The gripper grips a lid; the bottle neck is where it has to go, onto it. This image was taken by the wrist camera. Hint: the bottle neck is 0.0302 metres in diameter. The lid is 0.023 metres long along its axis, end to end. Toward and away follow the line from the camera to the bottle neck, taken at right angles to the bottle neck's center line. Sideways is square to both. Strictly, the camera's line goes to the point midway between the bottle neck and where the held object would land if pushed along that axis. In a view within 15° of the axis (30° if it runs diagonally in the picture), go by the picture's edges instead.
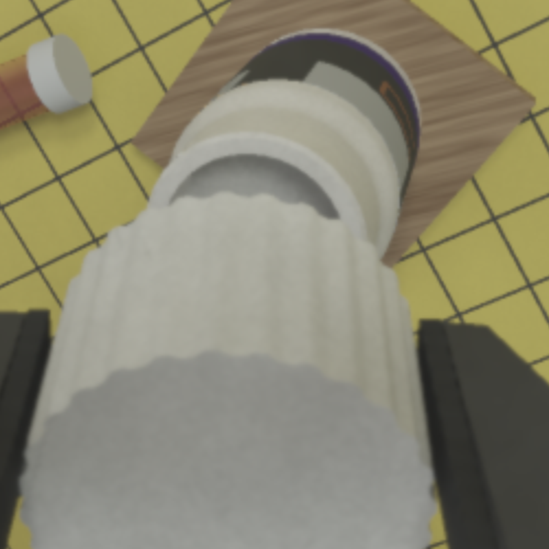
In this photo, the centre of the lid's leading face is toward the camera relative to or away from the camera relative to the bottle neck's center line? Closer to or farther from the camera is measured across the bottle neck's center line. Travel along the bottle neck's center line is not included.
Toward

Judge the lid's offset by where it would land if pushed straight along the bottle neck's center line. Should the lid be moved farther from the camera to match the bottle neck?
Yes

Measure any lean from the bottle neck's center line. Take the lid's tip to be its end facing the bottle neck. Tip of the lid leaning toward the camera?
Yes

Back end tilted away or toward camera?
away

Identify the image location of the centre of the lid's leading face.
[236, 340]

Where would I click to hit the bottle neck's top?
[253, 243]

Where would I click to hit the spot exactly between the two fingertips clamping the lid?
[234, 340]

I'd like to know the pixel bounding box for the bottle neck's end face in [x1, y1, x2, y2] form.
[147, 137, 362, 343]

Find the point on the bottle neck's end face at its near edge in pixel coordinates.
[303, 153]

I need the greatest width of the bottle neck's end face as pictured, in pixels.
220 px

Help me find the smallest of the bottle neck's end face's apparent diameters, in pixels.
198 px

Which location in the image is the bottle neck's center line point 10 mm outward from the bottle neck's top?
[235, 272]

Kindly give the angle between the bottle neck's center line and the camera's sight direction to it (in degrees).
25°

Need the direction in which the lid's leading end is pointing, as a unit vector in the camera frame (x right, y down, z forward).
[0.02, -0.51, 0.86]

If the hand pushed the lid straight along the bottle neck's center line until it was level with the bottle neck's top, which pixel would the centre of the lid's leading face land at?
[299, 219]
